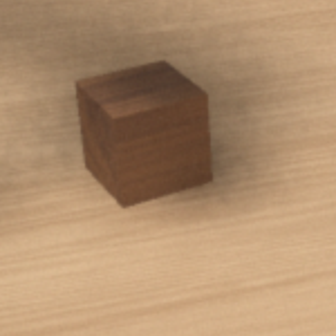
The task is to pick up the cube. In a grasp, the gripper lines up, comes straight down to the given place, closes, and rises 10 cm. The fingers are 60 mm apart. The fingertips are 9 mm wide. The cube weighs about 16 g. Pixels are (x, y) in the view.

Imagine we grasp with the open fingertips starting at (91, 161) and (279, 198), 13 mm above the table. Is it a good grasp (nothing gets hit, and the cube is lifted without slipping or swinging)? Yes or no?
No
